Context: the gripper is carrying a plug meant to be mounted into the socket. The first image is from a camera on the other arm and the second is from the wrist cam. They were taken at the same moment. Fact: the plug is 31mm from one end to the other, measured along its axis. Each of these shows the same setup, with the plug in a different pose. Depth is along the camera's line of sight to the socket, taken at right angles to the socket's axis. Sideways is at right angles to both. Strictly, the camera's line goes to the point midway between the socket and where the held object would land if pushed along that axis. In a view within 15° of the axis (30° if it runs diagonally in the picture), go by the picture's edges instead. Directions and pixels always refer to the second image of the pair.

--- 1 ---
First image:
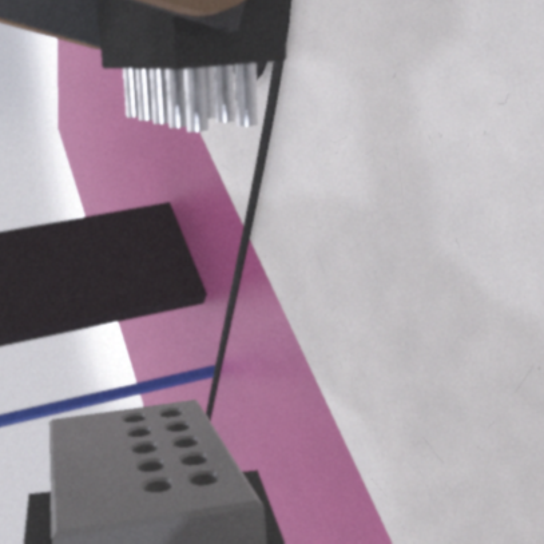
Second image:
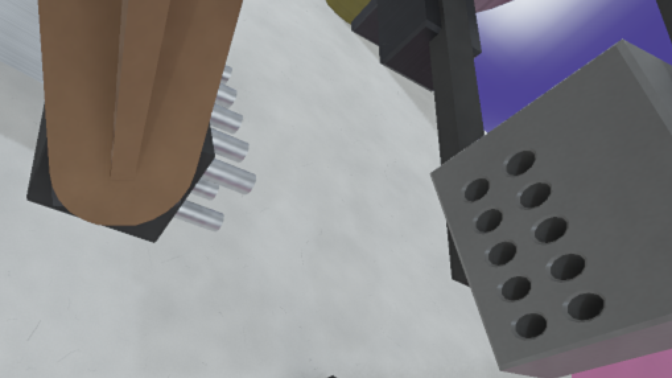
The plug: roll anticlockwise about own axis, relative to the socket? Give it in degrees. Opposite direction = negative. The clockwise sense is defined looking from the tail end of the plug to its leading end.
9
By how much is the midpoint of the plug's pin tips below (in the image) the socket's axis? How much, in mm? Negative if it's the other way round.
-0.9
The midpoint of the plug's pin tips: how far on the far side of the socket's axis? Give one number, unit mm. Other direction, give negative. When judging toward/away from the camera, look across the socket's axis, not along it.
13.1
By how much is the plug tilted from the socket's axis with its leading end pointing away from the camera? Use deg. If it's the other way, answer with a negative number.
-6
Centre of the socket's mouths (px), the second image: [523, 241]
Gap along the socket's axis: 61.2 mm

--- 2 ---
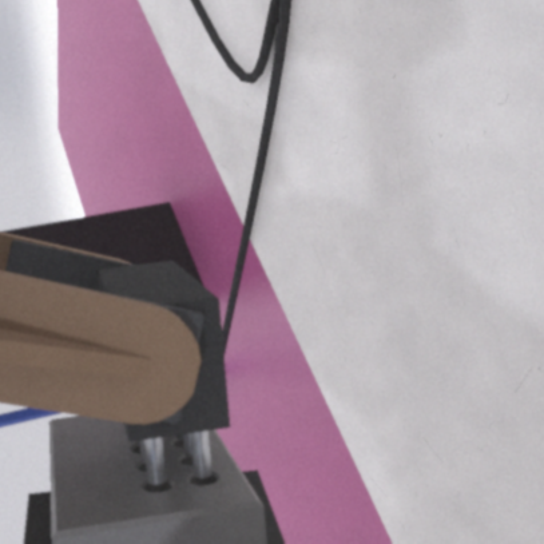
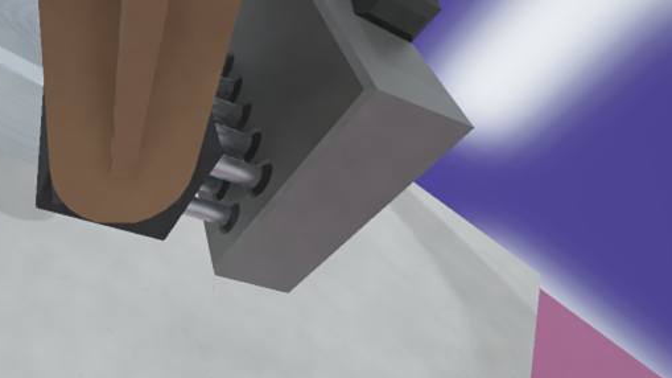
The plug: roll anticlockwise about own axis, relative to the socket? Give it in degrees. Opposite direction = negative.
0
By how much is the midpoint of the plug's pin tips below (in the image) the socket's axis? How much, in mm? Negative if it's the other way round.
0.0
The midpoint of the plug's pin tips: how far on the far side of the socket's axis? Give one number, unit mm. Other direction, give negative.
0.0
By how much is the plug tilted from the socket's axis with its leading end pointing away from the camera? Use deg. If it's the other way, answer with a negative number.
0
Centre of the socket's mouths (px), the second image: [227, 138]
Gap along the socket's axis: 0.8 mm

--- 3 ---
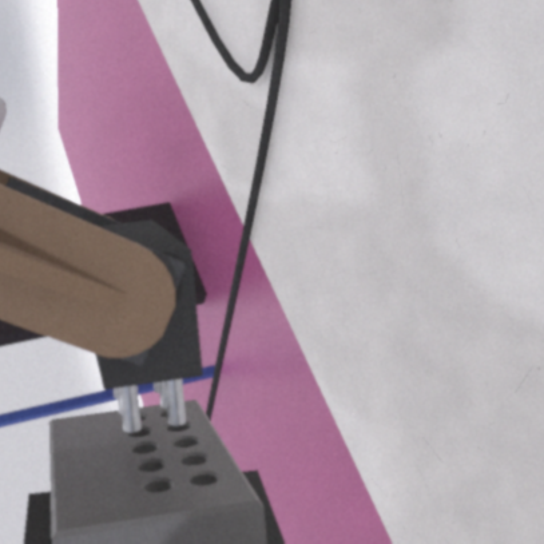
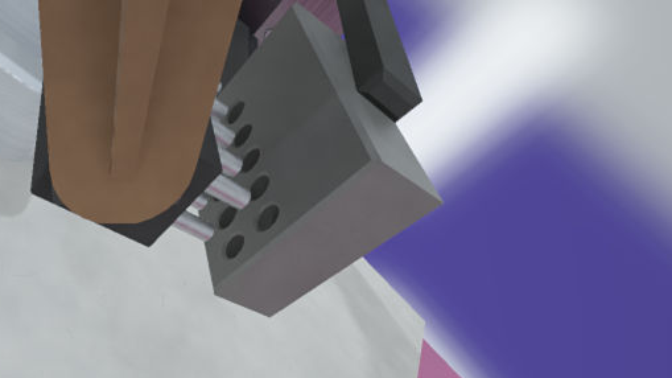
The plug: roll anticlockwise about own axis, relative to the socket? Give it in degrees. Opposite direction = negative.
0
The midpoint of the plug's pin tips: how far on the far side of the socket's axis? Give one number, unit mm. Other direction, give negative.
-5.1
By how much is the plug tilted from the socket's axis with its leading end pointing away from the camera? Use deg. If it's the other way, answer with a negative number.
-1
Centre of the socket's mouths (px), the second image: [233, 174]
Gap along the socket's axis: 9.2 mm
